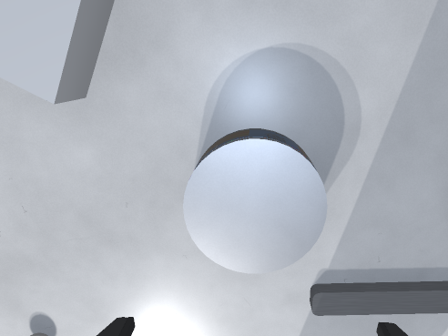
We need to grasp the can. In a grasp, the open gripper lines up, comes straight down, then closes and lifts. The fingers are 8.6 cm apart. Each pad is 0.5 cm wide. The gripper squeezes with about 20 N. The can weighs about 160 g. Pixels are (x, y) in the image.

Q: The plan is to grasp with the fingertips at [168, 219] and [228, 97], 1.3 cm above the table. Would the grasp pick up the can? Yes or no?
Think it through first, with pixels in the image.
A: Way in: clear.
The fingers overlap it by 2.2 cm from their tips.
They only catch its edge, so the first finger pushes it aside.
Answer: No
